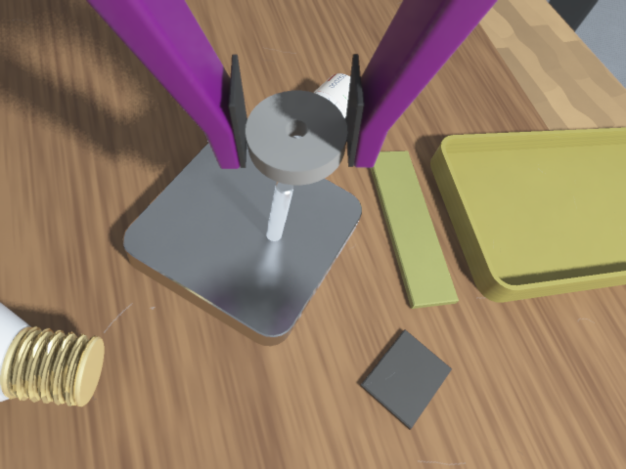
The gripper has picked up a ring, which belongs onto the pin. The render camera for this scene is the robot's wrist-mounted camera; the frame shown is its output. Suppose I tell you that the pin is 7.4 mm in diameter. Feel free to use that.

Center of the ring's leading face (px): (296, 144)
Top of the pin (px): (284, 185)
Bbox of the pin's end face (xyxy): [277, 179, 292, 191]
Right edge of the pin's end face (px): (292, 187)
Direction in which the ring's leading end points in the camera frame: [-0.02, 0.44, 0.90]
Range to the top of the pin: 20.3 cm
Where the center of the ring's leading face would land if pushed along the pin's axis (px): (287, 185)
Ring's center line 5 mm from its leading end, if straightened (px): (299, 135)
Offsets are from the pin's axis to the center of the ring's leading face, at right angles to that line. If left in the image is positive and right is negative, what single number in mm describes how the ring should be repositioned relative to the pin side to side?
+1.0 mm
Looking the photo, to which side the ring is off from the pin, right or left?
Right
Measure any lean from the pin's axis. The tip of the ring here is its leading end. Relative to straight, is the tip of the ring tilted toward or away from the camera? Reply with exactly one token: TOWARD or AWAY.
AWAY
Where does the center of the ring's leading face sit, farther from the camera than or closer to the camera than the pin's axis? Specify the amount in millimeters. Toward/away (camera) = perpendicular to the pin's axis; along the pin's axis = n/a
0.3 mm farther
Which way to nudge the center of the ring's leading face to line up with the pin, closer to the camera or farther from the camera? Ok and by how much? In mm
0.3 mm closer
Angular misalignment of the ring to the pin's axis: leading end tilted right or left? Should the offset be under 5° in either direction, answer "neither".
Right
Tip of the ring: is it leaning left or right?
Right.
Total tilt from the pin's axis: 10°
